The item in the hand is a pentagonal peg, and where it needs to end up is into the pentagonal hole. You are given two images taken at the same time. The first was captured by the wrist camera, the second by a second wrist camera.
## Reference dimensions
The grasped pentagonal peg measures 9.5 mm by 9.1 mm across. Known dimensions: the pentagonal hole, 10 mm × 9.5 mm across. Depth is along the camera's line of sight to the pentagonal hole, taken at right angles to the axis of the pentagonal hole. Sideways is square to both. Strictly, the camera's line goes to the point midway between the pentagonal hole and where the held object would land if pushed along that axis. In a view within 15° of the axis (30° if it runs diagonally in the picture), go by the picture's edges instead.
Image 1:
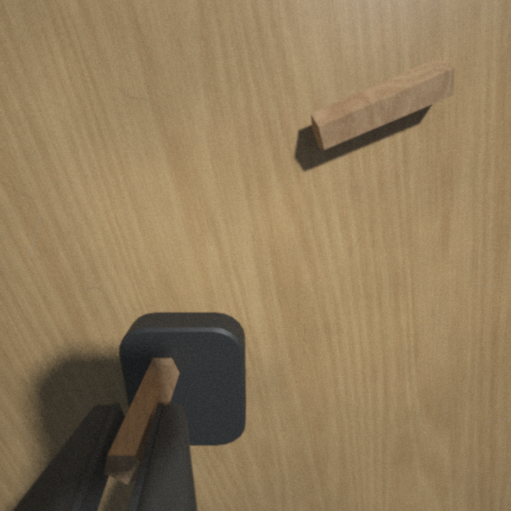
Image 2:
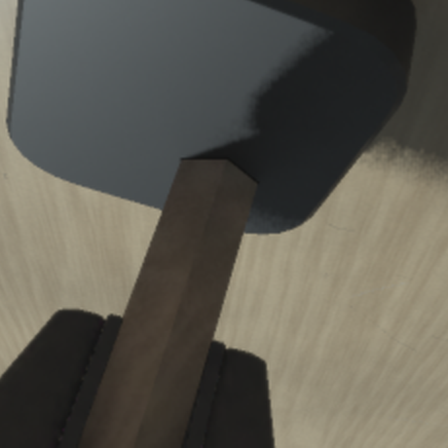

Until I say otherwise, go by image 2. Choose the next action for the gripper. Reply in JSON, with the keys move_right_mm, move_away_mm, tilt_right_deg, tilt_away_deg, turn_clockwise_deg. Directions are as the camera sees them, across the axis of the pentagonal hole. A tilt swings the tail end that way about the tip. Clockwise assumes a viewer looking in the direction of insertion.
{"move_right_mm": 0.0, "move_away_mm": -0.1, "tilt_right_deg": 0, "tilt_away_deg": 0, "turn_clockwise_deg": 0}
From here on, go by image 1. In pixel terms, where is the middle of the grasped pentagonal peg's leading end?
(163, 368)
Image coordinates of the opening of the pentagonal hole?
(164, 368)
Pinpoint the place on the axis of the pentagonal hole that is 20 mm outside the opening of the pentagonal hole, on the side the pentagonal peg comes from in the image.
(143, 422)
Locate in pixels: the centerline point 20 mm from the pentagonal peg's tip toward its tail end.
(142, 422)
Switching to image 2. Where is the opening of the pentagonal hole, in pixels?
(217, 176)
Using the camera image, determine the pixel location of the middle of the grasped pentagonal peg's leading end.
(216, 177)
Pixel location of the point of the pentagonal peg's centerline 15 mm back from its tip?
(175, 301)
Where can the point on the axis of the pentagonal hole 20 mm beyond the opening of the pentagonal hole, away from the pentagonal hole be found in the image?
(159, 348)
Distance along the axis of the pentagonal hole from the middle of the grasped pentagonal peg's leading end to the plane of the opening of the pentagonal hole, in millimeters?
0.2 mm
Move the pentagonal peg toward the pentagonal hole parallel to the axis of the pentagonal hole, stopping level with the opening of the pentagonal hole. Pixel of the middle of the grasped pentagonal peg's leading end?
(217, 176)
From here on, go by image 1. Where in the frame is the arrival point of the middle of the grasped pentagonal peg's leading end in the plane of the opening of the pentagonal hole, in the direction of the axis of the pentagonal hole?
(164, 368)
